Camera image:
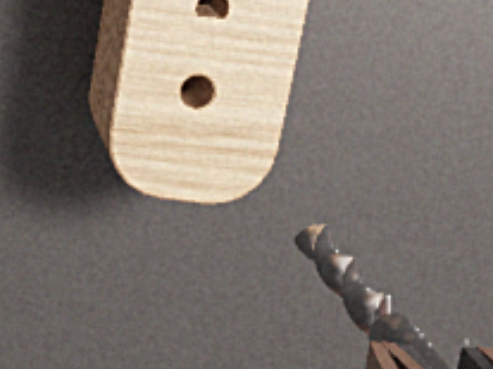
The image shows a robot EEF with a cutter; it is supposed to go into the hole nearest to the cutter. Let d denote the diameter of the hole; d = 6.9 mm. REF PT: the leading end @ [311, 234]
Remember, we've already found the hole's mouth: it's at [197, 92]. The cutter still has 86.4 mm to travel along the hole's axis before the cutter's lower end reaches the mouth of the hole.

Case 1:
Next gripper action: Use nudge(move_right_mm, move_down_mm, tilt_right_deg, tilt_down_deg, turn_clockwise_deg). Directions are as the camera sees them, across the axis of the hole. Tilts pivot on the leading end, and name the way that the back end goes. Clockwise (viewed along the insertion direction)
nudge(-0.3, 0.0, 0, 0, 0)
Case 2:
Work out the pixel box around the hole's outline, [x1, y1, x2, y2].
[179, 75, 214, 109]
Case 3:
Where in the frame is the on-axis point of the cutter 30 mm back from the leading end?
[376, 315]
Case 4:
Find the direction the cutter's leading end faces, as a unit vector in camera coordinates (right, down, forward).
[-0.05, -0.35, 0.93]
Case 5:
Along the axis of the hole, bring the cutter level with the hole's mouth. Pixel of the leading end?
[198, 92]
